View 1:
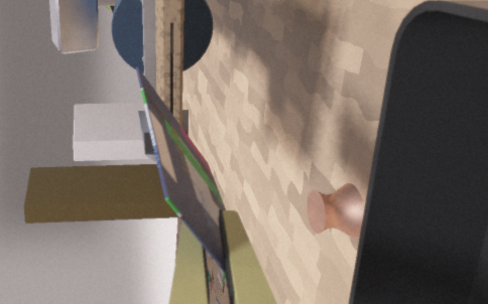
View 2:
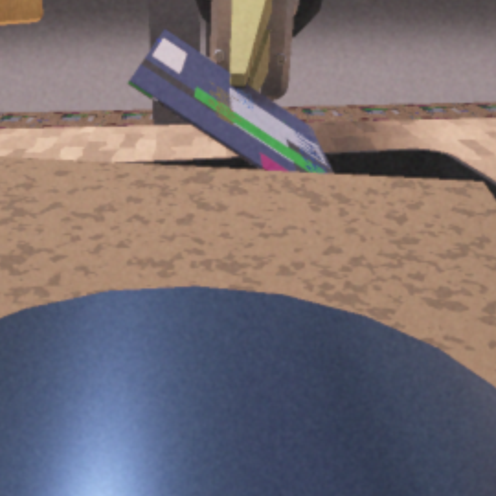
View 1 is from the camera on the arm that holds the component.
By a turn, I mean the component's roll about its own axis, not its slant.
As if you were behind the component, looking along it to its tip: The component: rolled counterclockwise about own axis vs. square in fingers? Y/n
Yes

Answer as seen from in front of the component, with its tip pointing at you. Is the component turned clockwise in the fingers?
Yes
